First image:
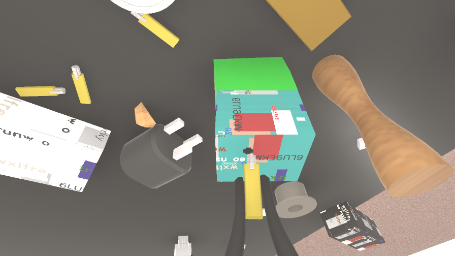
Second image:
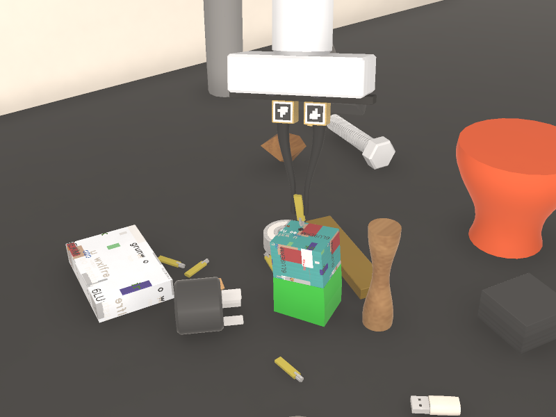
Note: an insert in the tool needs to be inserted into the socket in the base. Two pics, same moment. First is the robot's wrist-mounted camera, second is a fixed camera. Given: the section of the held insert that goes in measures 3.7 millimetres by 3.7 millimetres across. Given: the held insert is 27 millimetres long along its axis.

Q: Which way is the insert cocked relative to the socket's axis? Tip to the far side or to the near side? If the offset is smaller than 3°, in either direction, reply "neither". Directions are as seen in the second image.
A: neither
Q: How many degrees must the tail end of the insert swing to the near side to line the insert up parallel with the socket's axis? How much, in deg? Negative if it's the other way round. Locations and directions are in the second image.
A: -2
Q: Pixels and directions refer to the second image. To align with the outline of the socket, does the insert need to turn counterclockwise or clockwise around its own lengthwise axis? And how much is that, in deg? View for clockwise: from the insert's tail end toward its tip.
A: Unclear from this view: somewhere between 28° clockwise and 13° counterclockwise. A closer look or another angle would help.
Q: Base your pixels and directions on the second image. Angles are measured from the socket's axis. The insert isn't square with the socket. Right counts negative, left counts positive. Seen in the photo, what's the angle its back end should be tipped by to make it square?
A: -4°
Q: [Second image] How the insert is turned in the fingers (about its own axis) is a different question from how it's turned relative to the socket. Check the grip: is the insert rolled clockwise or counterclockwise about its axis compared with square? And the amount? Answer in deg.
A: Hard to tell from this view: somewhere between 18° clockwise and 23° counterclockwise. I'd look again from closer, or from another side.
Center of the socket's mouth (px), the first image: [248, 151]
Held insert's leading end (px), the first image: [251, 156]
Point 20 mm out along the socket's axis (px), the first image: [252, 189]
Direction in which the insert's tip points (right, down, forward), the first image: [0.03, -0.73, 0.68]
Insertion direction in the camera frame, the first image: [-0.01, -0.69, 0.72]
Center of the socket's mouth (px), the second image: [300, 229]
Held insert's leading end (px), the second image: [302, 225]
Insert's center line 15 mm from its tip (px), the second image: [299, 209]
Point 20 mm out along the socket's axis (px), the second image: [299, 207]
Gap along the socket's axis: 0.0036 m
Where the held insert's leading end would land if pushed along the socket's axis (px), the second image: [302, 229]
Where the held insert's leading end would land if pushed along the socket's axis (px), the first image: [250, 149]
